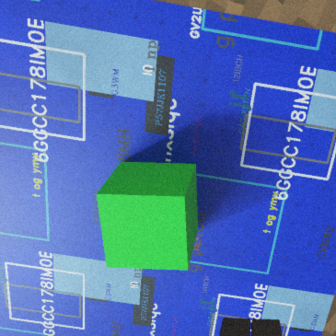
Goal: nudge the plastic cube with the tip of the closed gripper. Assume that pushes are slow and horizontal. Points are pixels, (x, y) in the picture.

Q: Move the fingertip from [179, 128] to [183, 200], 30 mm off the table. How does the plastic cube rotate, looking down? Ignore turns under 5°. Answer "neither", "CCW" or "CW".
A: CW
